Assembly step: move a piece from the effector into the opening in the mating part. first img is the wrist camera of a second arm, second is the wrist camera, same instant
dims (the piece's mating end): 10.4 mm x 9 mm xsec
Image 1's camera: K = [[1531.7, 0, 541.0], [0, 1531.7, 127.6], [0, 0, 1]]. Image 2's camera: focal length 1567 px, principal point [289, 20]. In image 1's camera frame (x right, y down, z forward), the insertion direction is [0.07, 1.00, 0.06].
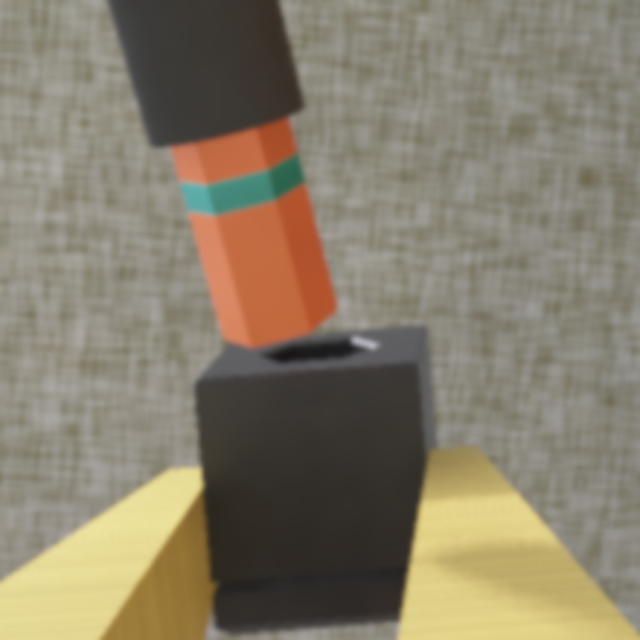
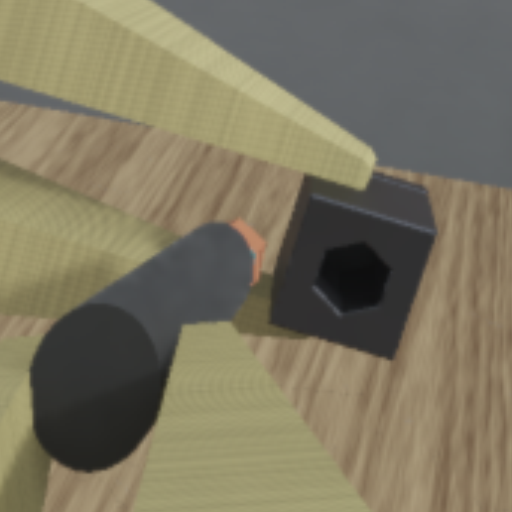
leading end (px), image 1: [282, 325]
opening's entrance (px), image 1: [318, 350]
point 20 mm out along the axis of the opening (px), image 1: [302, 154]
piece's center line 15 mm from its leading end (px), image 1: [239, 166]
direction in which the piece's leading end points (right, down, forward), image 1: [0.22, 0.95, 0.21]
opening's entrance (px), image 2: [352, 279]
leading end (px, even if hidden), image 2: [233, 252]
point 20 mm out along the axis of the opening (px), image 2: [356, 328]
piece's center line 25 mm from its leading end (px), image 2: [205, 279]
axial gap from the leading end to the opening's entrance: 6.1 mm
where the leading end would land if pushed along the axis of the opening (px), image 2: [235, 239]
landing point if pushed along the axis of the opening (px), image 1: [287, 392]

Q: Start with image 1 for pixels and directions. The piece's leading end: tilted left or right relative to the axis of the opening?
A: right

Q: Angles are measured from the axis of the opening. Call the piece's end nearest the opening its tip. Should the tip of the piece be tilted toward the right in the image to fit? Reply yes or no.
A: no

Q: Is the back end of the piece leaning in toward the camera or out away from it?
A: toward

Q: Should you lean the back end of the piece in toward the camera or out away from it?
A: away

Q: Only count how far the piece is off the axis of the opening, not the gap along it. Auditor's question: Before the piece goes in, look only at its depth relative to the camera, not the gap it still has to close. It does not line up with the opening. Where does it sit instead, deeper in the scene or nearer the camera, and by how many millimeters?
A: Nearer the camera, 18.4 mm

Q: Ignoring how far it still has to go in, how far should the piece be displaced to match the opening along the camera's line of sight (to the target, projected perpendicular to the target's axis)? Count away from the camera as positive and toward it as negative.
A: +18.4 mm

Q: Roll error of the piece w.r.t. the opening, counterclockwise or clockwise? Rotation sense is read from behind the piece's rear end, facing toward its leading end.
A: counterclockwise

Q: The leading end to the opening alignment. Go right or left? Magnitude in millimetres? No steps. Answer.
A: 3.2 mm right

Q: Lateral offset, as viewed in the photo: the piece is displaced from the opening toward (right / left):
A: Left

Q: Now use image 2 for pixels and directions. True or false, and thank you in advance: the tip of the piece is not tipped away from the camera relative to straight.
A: False

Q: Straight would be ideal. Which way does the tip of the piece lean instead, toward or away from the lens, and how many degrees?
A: Away from the lens, 11°
